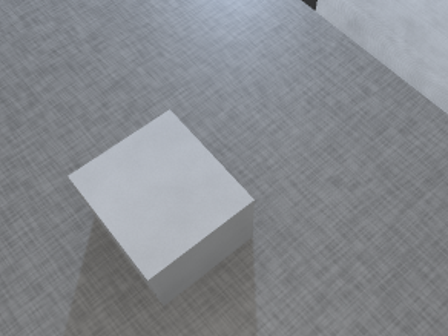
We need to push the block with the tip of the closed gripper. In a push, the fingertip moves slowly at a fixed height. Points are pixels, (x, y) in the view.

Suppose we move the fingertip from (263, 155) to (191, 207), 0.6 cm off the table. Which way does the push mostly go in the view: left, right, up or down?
left

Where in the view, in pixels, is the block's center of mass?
(166, 208)

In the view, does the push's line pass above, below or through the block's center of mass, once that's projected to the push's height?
Through it

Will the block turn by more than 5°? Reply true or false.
false
